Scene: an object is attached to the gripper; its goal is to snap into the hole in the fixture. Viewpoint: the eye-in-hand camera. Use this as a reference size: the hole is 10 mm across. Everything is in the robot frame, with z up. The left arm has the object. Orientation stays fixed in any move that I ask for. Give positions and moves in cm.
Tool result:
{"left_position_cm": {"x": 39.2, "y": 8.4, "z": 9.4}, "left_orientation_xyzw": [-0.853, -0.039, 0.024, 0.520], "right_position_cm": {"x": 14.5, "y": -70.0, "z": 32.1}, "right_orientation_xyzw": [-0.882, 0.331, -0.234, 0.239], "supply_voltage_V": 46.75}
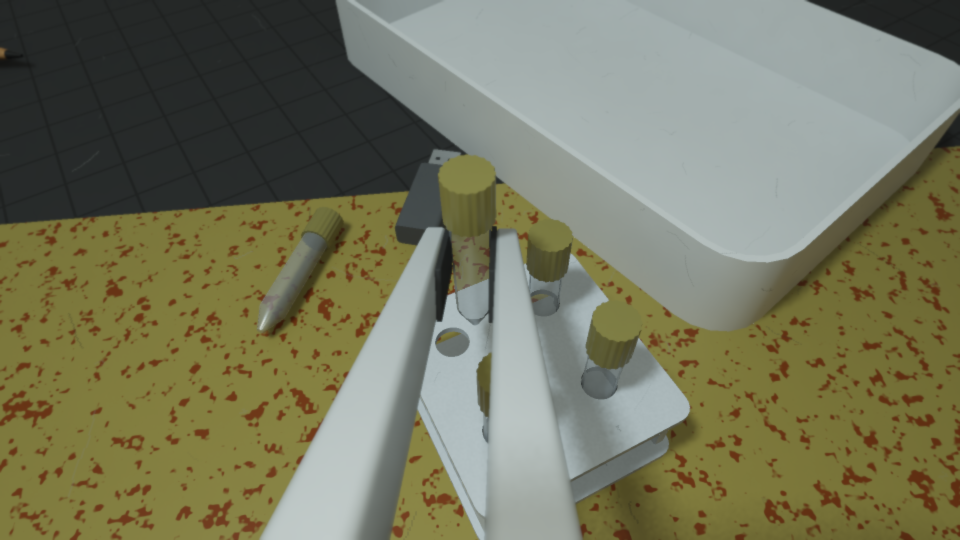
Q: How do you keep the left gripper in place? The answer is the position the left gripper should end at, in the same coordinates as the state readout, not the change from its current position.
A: {"x": 39.2, "y": 8.4, "z": 9.4}
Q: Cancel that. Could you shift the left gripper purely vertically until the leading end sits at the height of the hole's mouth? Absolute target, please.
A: {"x": 39.2, "y": 8.4, "z": 8.3}
